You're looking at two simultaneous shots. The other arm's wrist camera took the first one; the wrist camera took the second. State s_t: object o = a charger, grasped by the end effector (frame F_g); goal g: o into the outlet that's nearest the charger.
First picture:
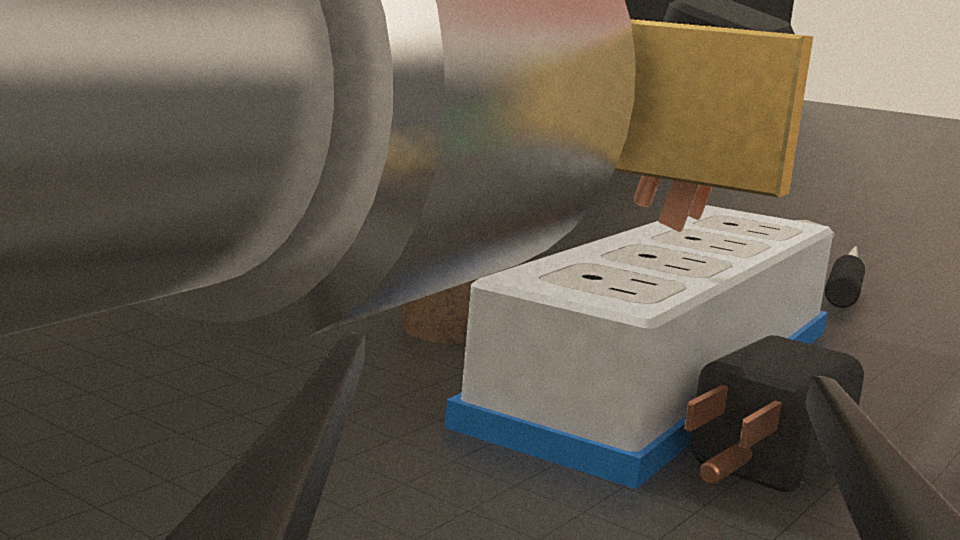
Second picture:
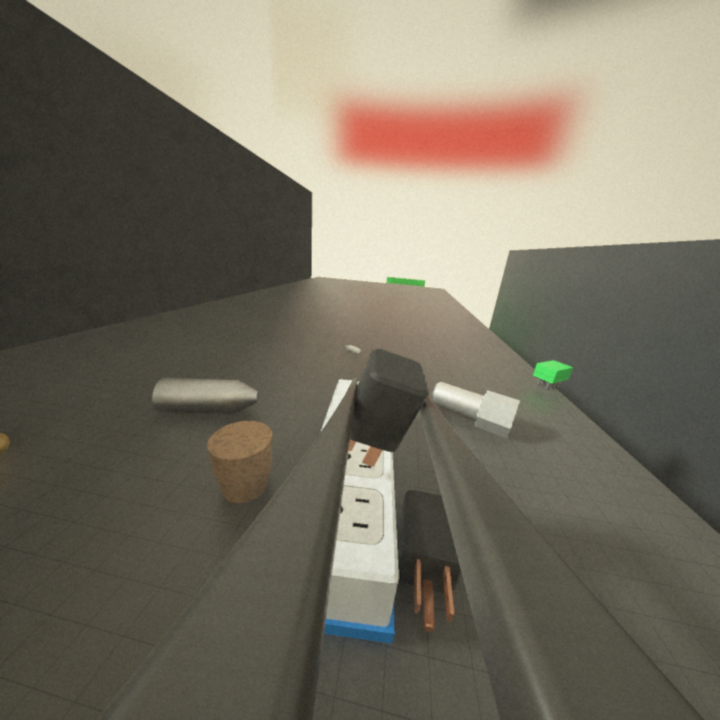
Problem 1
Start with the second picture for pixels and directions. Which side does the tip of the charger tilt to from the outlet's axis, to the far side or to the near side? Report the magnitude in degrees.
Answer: 7° to the far side
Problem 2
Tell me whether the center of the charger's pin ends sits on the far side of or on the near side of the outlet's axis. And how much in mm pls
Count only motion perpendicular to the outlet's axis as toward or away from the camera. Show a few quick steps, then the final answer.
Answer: The second picture: tip at (359, 451), outlet at (357, 457)
The first picture: tip at (661, 212), outlet at (667, 260)
Let g be the gap along the axis, d the offset away from the second picture's camera, and s the offset to the right in the second picture
s ≈ 0.8 mm
In the second picture it looks 2.9 mm out along the axis: 0.75 g + 0.66 d = 2.9
In the first picture it looks 11.8 mm out along the axis: 0.98 g + 0.2 d - 0.07 s = 11.8
Solving: g = 14.6 mm, d = -12.2 mm
So: 12.2 mm to the near side
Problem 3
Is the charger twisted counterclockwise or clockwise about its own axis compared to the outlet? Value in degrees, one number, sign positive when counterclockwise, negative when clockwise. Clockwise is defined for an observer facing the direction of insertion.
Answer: 1
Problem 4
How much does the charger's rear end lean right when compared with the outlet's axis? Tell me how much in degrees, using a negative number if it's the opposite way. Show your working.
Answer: Tip at (359, 451)
50 mm back along its center line: (396, 374)
If it were straight, that would be at (367, 362)
The difference has a component of 29.6 px right
At about 2.28 px/mm, that's 29.6 / 2.28 = 13.0 mm
Its rear end leans asin(13.0 / 50) = 15° that way, so its tip points left
So: 15
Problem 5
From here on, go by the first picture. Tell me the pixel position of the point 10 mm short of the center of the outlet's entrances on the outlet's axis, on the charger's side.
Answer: (672, 223)
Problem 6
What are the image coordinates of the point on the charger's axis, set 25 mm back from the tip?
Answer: (694, 123)
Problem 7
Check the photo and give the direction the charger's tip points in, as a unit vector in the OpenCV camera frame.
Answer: [-0.25, 0.86, 0.45]
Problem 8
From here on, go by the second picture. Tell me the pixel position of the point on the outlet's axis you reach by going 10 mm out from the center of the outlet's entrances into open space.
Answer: (358, 443)
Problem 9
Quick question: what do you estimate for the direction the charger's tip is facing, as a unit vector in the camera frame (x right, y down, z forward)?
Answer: [-0.33, 0.82, 0.47]
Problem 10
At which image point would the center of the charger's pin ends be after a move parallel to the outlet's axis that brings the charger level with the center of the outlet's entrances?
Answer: (356, 473)
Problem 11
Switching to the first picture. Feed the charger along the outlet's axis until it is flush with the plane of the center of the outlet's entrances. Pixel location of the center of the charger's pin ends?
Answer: (654, 268)
